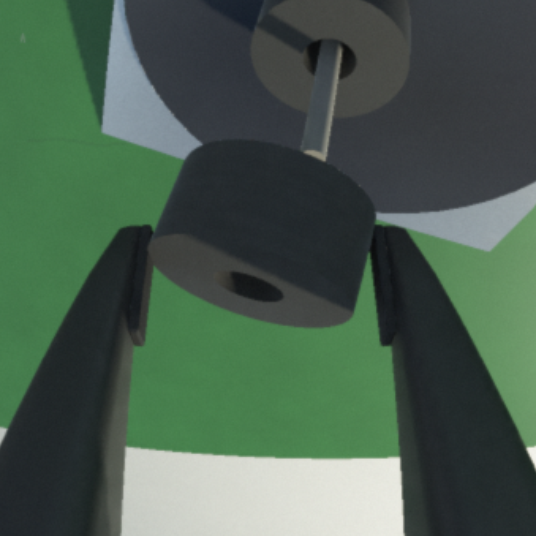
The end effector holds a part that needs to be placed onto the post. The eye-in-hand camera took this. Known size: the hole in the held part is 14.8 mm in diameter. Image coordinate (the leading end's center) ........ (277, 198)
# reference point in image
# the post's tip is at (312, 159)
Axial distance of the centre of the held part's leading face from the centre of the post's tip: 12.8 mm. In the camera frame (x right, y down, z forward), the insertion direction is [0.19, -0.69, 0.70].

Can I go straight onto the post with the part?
No. Swing the part's rear end 5° to the right and 9° nearer to the camera, pivoting on its leading end. Shift the part 0.6 cm to the right. Then push it straight on.
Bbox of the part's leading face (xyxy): [183, 138, 376, 245]
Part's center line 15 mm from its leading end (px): (257, 259)
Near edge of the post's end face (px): (314, 150)
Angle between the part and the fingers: 19°
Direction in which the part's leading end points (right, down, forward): [0.29, -0.78, 0.56]
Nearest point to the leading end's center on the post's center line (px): (304, 202)
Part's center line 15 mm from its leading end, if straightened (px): (265, 256)
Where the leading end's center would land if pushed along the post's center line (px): (287, 155)
